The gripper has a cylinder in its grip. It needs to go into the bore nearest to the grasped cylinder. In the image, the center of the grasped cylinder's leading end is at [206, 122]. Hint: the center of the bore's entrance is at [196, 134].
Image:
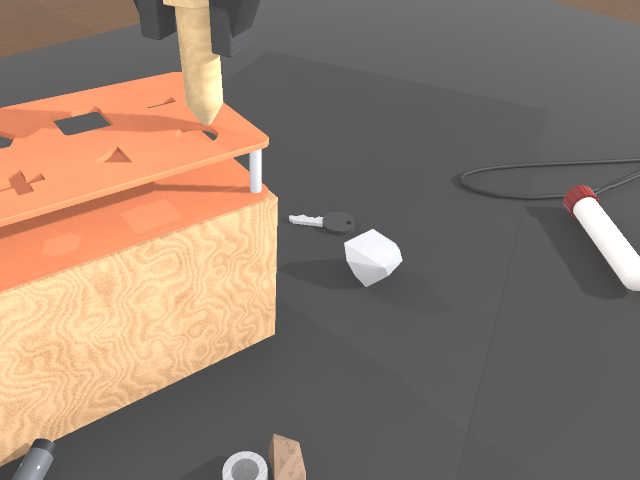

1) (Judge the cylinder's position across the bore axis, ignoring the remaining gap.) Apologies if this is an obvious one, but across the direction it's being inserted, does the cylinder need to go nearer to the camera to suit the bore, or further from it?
nearer
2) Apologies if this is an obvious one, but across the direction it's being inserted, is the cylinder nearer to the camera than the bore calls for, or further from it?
further
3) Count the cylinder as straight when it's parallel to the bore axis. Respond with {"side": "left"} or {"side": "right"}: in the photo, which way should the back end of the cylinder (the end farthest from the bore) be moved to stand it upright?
{"side": "right"}
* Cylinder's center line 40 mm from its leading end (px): [197, 26]
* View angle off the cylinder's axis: 64°
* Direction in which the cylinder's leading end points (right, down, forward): [-0.02, 0.80, 0.60]
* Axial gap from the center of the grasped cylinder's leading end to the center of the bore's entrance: 1.3 mm
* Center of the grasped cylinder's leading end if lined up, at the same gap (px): [196, 131]
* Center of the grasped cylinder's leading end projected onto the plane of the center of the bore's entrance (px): [206, 125]
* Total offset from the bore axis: 8.9 mm
